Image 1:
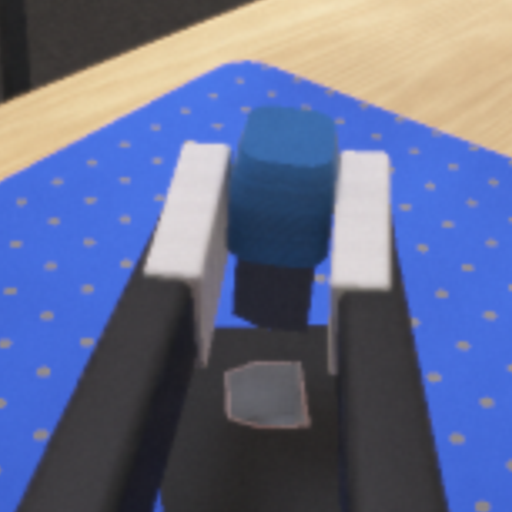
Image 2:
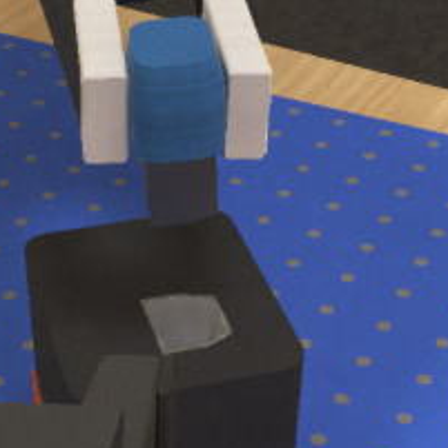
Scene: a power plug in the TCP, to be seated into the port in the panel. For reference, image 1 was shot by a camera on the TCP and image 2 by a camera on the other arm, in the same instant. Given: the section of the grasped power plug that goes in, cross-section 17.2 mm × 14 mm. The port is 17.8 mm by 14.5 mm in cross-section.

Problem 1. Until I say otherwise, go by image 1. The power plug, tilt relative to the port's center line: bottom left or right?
left
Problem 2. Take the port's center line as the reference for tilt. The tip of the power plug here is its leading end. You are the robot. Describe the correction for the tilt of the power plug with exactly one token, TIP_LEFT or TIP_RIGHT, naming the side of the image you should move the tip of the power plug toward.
TIP_RIGHT
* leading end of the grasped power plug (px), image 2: (180, 200)
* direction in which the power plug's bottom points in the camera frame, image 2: [0.06, 0.73, 0.68]
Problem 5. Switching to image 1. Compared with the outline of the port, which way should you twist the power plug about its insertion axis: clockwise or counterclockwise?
Twist it counterclockwise.
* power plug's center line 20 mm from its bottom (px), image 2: (175, 115)
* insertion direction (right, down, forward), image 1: [-0.09, 0.90, 0.43]
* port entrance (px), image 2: (187, 320)
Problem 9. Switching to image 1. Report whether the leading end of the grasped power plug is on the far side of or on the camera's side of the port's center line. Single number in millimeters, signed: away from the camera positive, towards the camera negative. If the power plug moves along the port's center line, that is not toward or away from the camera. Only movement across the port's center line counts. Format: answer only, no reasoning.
-3.9
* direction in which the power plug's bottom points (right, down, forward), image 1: [-0.14, 0.90, 0.42]
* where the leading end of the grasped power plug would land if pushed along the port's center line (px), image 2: (179, 310)
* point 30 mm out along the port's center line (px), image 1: (267, 282)
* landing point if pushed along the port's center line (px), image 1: (270, 407)
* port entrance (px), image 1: (265, 394)
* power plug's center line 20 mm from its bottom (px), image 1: (281, 212)
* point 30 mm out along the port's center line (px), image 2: (188, 205)
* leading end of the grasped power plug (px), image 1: (272, 299)
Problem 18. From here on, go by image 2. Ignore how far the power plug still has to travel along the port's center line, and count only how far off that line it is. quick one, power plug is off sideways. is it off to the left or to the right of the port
to the left
